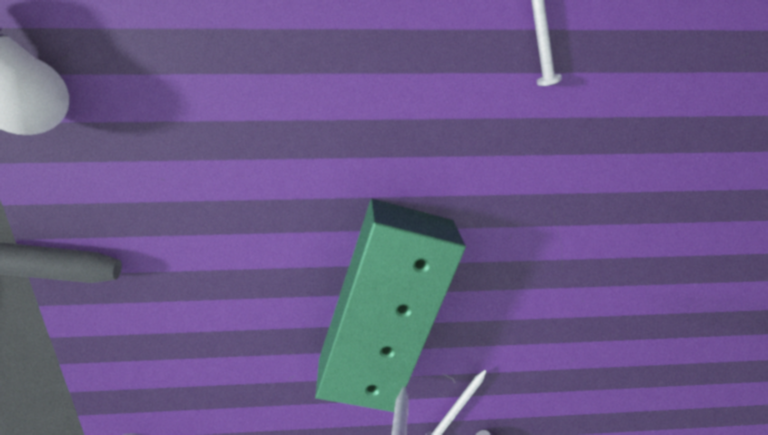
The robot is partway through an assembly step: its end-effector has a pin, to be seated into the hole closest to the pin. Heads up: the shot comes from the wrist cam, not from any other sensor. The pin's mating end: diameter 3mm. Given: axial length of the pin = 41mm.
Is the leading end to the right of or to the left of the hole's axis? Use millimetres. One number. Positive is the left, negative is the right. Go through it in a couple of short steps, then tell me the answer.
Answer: Leading end at x=404, y=386, hole at x=403, y=310
Gap along the axis ≈ 35.2 mm
Pushed straight in, it lands at x=392, y=303
Its miss has a component of 10.1 px to the left
Scale that way ≈ 3.18 px/mm
Offset = 10.1 / 3.18 = 3.2 mm
Answer: 3.2
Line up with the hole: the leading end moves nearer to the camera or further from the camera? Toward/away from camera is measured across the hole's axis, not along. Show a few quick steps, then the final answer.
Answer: Leading end at x=404, y=386, hole at x=403, y=310
Gap along the axis ≈ 35.2 mm
Pushed straight in, it lands at x=392, y=303
Its miss has a component of 8.7 px nearer to the camera
Scale that way ≈ 2.63 px/mm
Offset = 8.7 / 2.63 = 3.3 mm
Answer: further
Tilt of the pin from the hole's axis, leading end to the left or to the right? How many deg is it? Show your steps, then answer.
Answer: Leading end at x=404, y=386
10 mm back along its center line: x=400, y=420
If it were straight, that would be at x=409, y=419
The difference has a component of 8.4 px to the left
At about 4.44 px/mm, that's 8.4 / 4.44 = 1.9 mm
Its rear end leans asin(1.9 / 10) = 11° that way, so its leading end points to the right
Answer: right, 11 degrees
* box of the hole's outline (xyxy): [397, 305, 409, 315]
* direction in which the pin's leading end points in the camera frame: [0.12, -0.42, 0.90]
